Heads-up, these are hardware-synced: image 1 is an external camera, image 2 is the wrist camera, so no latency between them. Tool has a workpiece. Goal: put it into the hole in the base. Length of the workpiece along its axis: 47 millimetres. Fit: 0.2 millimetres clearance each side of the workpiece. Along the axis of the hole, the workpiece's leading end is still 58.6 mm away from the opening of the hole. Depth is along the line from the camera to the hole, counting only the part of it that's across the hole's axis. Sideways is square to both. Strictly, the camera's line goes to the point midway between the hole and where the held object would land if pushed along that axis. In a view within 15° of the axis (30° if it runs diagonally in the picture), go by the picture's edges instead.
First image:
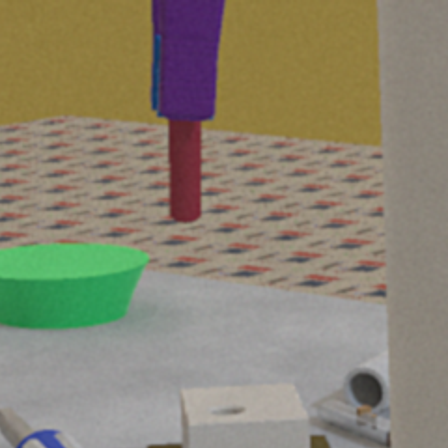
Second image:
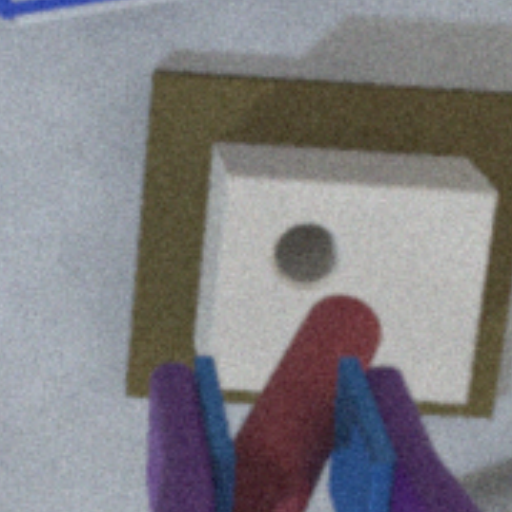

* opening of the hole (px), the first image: (226, 410)
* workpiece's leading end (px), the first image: (185, 217)
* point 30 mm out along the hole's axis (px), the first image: (222, 310)
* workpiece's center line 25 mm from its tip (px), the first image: (184, 137)
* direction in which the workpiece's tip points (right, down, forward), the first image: [-0.08, 0.82, 0.57]
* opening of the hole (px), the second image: (307, 255)
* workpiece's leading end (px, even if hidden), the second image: (343, 328)
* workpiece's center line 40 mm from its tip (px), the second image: (275, 461)
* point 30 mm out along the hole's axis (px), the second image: (341, 323)
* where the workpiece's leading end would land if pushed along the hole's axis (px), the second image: (277, 192)
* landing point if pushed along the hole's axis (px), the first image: (194, 416)
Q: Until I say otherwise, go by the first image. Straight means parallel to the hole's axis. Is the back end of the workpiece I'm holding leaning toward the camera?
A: Yes.
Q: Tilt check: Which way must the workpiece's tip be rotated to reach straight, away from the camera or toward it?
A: The tip must be rotated 19° toward the camera.
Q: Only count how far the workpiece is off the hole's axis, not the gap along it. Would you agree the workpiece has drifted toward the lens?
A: Yes
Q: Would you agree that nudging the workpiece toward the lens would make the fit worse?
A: Yes
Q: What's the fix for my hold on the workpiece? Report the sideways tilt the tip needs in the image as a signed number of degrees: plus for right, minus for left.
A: 2°
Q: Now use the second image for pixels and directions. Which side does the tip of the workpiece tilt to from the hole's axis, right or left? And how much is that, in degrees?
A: right, 17°
